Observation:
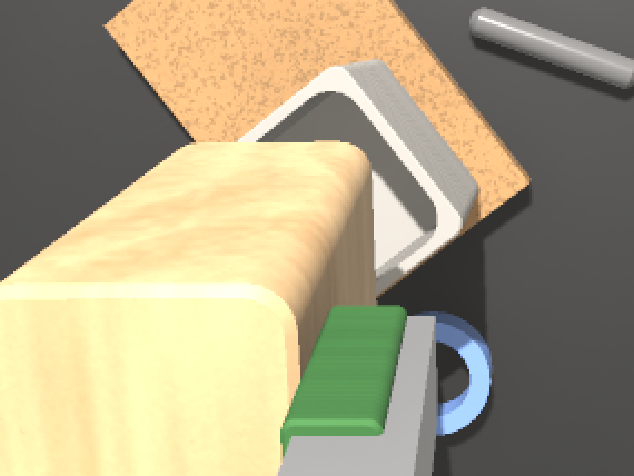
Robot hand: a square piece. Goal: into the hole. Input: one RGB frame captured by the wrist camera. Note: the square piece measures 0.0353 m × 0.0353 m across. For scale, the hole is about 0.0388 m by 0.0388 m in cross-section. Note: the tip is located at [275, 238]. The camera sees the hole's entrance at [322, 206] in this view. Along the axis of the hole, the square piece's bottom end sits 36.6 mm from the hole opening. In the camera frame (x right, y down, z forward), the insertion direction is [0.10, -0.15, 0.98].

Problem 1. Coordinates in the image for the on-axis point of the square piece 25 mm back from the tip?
[243, 286]
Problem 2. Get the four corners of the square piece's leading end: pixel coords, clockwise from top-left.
[175, 148], [364, 146], [371, 325], [190, 326]
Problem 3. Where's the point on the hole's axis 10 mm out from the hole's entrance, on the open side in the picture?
[311, 215]
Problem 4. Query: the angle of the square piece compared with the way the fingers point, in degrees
0 deg
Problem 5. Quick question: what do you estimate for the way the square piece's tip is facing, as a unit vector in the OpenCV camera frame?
[0.03, -0.25, 0.97]
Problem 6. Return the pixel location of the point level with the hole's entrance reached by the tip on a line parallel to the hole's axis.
[321, 204]
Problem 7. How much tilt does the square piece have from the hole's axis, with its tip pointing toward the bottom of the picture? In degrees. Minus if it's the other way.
-6
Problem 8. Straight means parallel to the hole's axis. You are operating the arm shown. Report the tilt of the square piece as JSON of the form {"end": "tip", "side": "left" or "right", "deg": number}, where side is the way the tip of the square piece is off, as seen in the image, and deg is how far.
{"end": "tip", "side": "left", "deg": 4}
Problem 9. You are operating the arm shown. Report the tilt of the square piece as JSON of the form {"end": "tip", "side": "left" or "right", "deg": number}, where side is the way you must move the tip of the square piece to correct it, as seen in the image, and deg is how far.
{"end": "tip", "side": "right", "deg": 4}
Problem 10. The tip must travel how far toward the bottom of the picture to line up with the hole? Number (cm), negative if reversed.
+0.05
